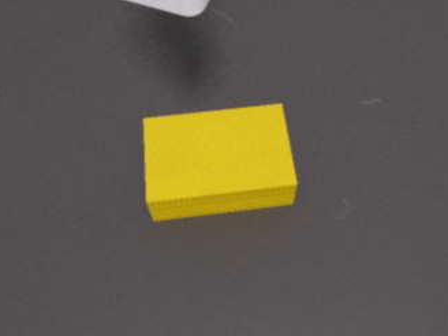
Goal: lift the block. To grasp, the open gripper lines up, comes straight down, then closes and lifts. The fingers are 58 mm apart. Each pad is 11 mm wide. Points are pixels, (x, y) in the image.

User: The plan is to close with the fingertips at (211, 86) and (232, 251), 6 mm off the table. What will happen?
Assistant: It's held firmly, and lifts cleanly.
